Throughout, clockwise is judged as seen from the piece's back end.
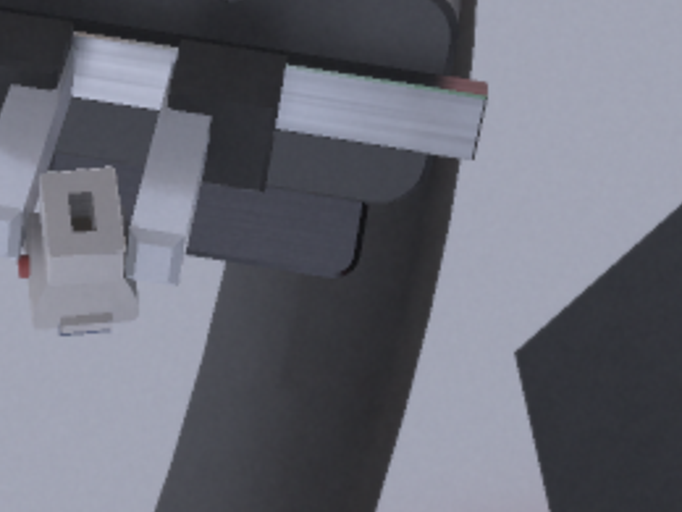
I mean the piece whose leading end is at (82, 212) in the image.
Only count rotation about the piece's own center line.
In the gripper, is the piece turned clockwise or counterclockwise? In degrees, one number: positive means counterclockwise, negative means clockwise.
-17

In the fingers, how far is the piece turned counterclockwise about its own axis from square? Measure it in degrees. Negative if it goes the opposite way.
-17
